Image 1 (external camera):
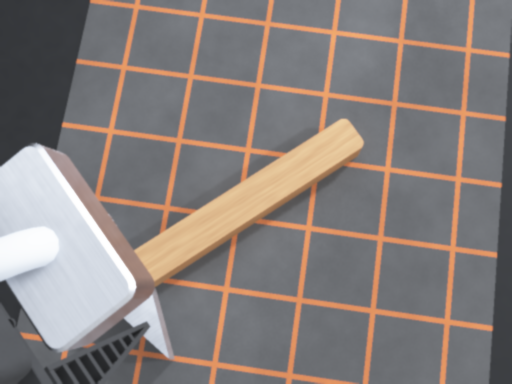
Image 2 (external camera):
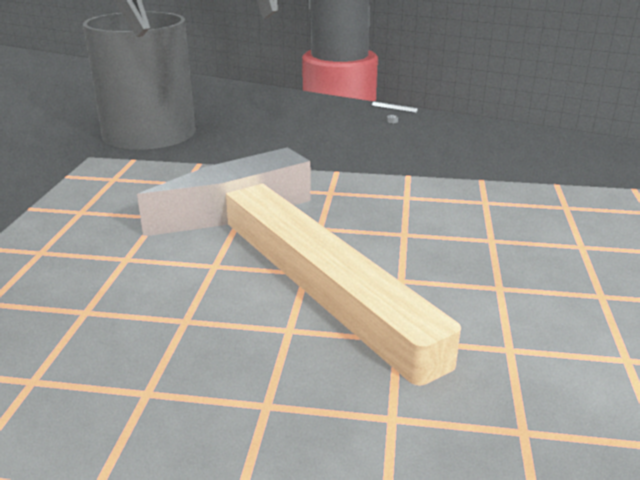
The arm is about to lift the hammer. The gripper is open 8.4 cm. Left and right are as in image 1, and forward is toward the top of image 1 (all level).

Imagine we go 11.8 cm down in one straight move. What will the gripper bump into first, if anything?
The hammer
